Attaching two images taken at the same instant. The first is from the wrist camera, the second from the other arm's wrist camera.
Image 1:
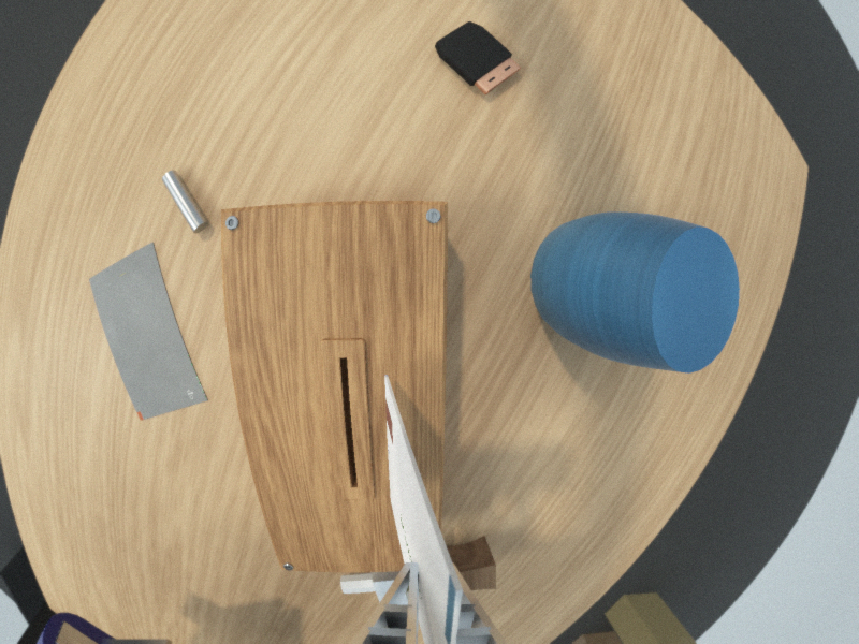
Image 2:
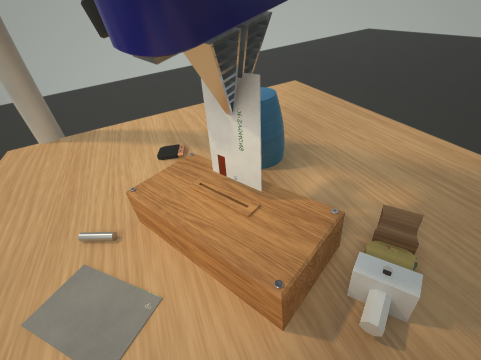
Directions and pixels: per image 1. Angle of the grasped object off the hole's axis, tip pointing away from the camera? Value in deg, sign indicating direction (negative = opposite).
0
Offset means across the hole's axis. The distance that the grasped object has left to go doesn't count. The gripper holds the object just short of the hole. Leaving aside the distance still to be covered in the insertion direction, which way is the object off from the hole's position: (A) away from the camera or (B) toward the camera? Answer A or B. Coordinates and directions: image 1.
A
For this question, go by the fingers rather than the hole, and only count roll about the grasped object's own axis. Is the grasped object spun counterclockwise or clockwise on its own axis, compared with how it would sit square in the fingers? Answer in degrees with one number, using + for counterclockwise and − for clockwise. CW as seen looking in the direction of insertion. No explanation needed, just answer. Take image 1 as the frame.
0
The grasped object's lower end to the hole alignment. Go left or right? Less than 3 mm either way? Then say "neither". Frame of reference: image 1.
left
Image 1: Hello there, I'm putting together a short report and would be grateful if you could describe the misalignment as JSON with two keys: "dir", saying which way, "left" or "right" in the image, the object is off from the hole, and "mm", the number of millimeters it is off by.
{"dir": "right", "mm": 15}
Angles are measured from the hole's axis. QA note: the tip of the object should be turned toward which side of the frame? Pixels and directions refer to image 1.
Right
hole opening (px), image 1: [348, 429]
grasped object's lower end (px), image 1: [388, 443]
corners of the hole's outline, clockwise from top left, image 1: [339, 358], [346, 358], [357, 487], [351, 487]
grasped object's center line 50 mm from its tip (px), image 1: [413, 541]
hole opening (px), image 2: [222, 193]
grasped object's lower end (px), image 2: [235, 180]
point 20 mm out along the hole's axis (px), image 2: [218, 174]
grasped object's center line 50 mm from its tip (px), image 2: [231, 123]
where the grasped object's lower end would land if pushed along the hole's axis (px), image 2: [236, 185]
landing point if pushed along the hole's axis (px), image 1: [388, 435]
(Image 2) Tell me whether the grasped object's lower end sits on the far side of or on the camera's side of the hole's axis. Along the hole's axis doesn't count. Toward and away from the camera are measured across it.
far side
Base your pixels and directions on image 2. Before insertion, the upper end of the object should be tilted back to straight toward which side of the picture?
Left
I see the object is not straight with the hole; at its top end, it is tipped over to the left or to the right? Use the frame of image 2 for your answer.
It is tipped to the right.
